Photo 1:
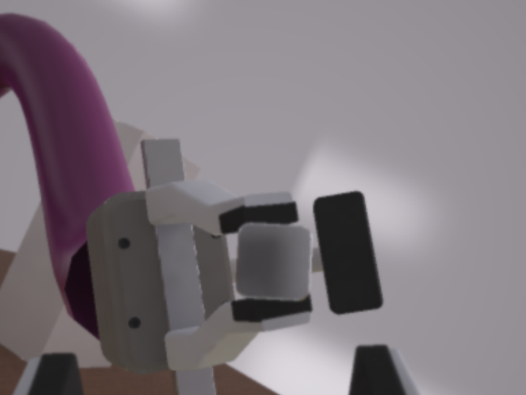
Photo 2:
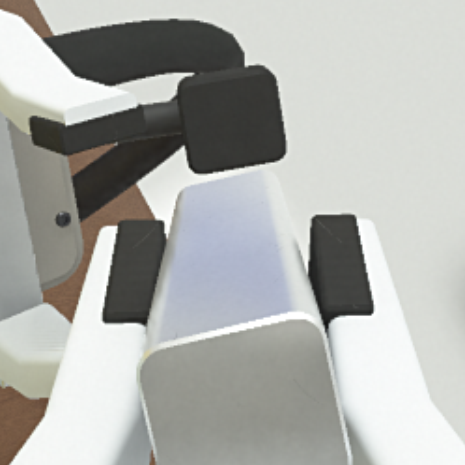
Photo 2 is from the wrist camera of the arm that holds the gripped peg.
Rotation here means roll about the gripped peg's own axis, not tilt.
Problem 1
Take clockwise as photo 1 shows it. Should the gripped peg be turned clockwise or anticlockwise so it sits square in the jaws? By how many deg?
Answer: Anticlockwise, 11°
